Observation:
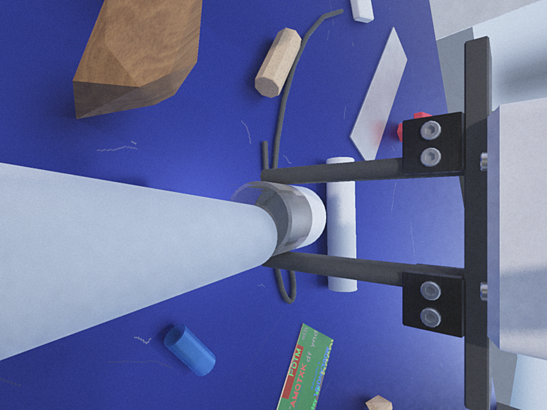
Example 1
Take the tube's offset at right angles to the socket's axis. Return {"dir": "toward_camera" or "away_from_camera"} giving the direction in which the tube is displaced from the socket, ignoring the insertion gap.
{"dir": "away_from_camera"}
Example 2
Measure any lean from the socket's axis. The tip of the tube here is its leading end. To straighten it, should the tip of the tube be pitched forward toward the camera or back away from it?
The tip should be pitched forward toward the camera.
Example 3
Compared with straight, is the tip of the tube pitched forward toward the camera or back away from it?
The tip is pitched back away from the camera.
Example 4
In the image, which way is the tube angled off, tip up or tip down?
Tip down
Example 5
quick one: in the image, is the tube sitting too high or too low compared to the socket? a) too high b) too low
b
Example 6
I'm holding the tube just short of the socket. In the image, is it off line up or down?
down
